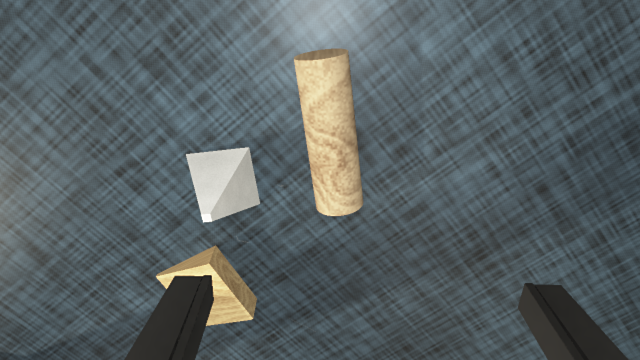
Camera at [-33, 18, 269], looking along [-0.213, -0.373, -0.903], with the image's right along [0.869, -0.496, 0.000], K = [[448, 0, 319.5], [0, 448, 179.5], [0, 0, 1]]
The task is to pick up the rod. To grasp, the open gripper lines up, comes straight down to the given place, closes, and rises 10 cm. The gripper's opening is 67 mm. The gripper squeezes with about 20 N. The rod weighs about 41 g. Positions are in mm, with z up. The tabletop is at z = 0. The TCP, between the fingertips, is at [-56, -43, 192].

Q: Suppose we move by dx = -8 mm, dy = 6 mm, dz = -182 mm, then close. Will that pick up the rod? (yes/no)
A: yes

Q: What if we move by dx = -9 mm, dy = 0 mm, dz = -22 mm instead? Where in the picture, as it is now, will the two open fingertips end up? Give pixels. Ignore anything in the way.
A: [203, 246] and [453, 252]

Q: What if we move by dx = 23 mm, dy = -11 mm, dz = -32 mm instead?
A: [327, 206] and [565, 213]

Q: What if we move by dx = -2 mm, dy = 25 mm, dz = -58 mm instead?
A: [202, 114] and [414, 120]

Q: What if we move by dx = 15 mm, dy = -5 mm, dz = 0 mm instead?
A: [285, 275] and [595, 283]
